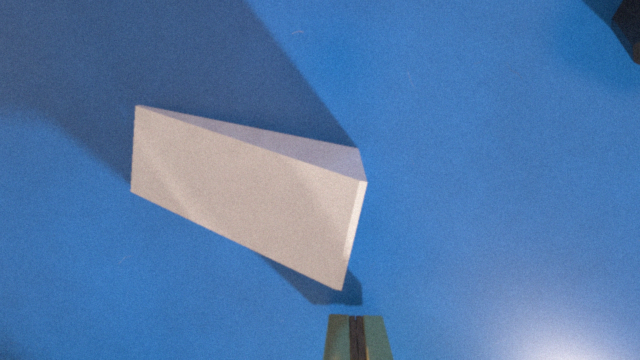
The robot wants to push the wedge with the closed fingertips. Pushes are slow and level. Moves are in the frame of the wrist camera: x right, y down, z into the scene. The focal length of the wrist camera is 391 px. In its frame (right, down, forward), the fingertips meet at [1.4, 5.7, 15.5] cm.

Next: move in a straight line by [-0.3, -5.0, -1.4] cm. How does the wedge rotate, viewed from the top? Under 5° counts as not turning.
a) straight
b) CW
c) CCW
c

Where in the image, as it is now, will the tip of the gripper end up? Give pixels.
[349, 199]

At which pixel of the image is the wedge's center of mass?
[267, 187]

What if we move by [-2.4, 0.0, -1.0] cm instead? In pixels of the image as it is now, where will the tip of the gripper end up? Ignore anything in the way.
[293, 334]

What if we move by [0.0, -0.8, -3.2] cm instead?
[364, 337]
